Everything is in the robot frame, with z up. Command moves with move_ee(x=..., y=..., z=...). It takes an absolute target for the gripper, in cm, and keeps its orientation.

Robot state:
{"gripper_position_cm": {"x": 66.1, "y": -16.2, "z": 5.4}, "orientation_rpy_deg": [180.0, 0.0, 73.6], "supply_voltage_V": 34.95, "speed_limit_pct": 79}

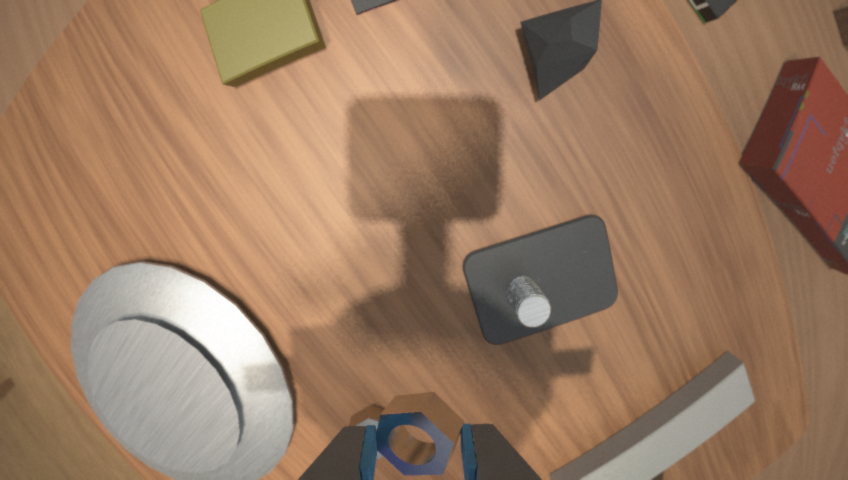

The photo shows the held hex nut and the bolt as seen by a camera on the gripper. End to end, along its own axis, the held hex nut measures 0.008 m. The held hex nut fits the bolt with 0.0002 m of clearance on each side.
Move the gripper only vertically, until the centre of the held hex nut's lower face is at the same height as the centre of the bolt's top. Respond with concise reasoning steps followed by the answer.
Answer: Now at {"x": 66.1, "y": -16.2, "z": 5.4}
Move by {"x": 0.0, "y": 0.0, "z": -3.1}
x: 66.1 + 0.0 = 66.1
y: -16.2 + 0.0 = -16.2
z: 5.4 - 3.1 = 2.3
Answer: move_ee(x=66.1, y=-16.2, z=2.3)
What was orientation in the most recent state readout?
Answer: [180.0, 0.0, 73.6]
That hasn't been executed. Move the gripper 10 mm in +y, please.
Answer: move_ee(x=66.1, y=-15.2, z=5.4)
